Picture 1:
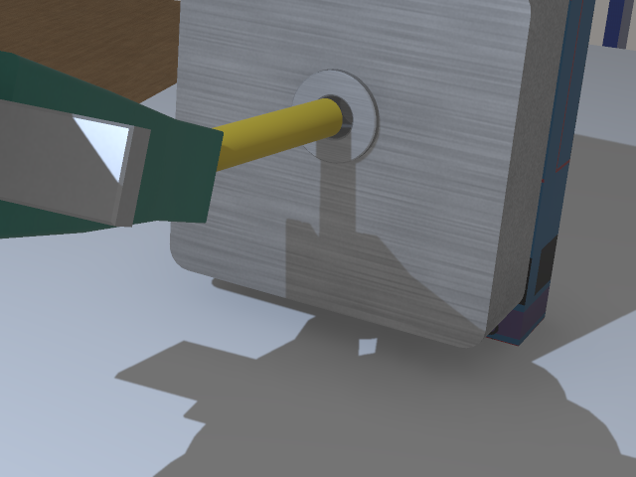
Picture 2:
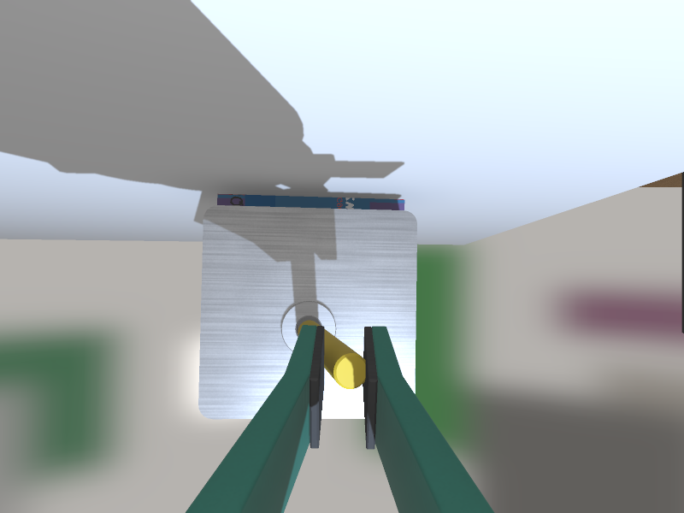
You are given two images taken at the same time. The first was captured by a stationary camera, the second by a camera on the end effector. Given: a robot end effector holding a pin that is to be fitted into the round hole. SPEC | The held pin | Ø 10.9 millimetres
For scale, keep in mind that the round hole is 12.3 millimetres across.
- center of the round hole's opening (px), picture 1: [332, 117]
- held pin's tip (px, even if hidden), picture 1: [328, 117]
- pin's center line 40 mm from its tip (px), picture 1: [237, 143]
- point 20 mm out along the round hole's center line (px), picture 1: [299, 132]
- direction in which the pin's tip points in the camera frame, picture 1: [0.59, -0.24, 0.77]
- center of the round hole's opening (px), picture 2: [308, 328]
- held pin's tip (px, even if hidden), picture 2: [308, 331]
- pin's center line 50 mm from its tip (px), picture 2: [329, 350]
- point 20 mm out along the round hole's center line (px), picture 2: [308, 335]
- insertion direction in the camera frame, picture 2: [-0.07, 0.02, 1.00]
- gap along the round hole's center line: 2.8 mm
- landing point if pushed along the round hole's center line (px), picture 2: [308, 330]
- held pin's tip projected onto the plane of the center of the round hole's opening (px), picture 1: [332, 115]
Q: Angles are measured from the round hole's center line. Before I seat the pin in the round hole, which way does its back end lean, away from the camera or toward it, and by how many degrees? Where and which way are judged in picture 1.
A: Away from the camera, by 7 degrees.
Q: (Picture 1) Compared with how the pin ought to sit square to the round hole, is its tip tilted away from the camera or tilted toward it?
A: Toward it
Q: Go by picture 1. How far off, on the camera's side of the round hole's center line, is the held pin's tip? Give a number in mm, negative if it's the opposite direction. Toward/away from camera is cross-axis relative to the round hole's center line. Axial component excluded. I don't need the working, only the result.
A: 0.4
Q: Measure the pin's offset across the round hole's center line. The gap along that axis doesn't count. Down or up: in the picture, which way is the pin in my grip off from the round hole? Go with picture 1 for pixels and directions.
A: up
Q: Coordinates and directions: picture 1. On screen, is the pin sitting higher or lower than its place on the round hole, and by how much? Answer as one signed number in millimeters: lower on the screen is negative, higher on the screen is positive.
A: +0.7 mm
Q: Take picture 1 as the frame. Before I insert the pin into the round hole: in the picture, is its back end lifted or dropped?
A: Lifted
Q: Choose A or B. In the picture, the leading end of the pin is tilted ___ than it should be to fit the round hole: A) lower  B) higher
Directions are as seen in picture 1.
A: A
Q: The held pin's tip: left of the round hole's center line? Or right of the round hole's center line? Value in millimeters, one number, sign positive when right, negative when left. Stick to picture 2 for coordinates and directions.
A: 0.0
